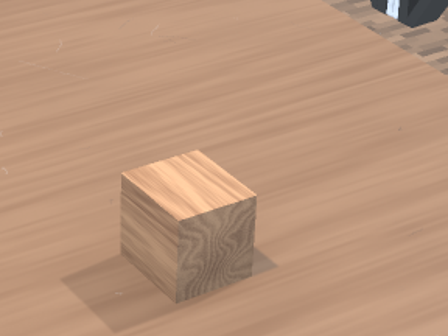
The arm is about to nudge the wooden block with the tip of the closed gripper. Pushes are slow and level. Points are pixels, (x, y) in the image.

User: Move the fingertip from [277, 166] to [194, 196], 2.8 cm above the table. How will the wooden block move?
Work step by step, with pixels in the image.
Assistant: In the image, it goes mostly left.
The center of mass is at [186, 225]. Projected to the push's height, it's at [187, 198].
The push's line passes through the center of mass.
Pushing left, through the center of mass, slides it with almost no turn.
Answer: It slides along with almost no turn.
